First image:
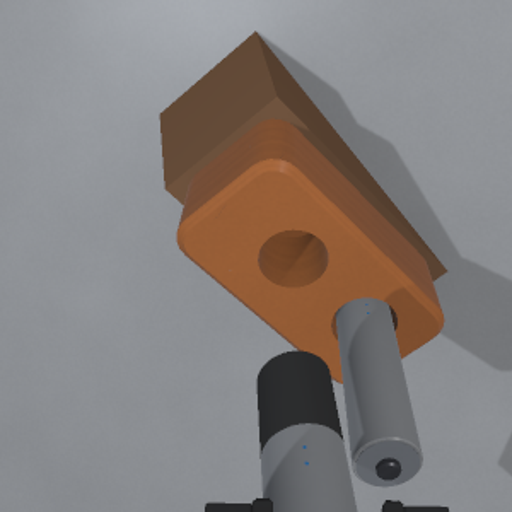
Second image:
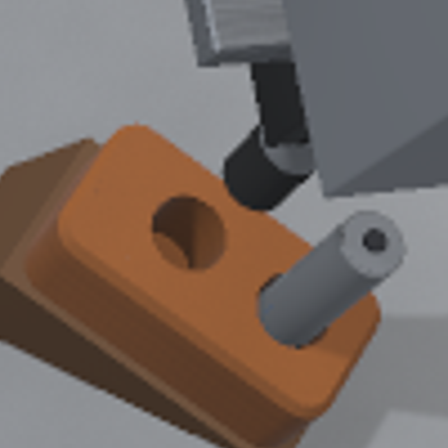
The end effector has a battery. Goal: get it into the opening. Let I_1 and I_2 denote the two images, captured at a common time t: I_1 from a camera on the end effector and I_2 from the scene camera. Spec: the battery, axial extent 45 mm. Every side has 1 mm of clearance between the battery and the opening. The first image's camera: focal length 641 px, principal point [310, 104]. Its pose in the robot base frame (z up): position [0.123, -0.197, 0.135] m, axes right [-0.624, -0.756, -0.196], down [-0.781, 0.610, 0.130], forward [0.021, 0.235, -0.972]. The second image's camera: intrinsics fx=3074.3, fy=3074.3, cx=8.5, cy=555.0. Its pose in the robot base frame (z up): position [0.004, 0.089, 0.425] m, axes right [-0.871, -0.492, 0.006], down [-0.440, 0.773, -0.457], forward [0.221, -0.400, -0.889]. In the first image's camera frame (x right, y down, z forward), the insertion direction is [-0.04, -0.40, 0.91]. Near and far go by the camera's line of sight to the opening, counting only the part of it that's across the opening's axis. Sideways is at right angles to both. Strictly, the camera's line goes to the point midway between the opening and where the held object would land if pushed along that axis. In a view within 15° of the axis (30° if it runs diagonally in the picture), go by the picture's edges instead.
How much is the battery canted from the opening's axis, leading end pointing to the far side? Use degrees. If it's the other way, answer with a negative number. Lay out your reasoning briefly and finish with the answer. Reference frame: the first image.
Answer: If it were straight, the battery would be seen about 47° from end-on
It's seen about 44° from end-on
Its back end leans 47 - 44 = 3° to the near side, so its leading end points to the far side
So: 3
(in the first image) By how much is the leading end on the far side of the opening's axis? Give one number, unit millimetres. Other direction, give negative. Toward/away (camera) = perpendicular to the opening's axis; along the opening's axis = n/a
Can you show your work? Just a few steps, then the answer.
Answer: The first image: leading end at [293, 378], opening at [293, 259]
The second image: leading end at [253, 180], opening at [189, 233]
Let g be the gap along the axis, d the offset away from the first image's camera, and s the offset to the right in the first image
s ≈ -0.4 mm
In the first image it looks 16.4 mm out along the axis: 0.61 g + 0.8 d = 16.4
In the second image it looks 12.1 mm out along the axis: 0.52 g - 0.42 d + 0.75 s = 12.1
Solving: g = 25.0 mm, d = 1.4 mm
So: 1.4
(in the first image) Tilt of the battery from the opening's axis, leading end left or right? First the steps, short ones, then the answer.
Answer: Leading end at [293, 378]
10 mm back along its center line: [301, 437]
If it were straight, that would be at [295, 440]
The difference has a component of 6.1 px right
At about 7.86 px/mm, that's 6.1 / 7.86 = 0.8 mm
Its back end leans asin(0.8 / 10) = 5° that way, so its leading end points left
So: left
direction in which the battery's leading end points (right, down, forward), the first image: [-0.12, -0.36, 0.93]
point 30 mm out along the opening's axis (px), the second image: [266, 158]
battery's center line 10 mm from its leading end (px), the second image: [284, 150]
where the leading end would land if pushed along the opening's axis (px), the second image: [189, 242]
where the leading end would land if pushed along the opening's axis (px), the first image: [291, 266]
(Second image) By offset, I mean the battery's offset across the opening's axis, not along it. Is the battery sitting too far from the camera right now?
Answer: No
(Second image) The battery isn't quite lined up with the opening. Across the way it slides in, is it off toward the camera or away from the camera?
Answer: toward
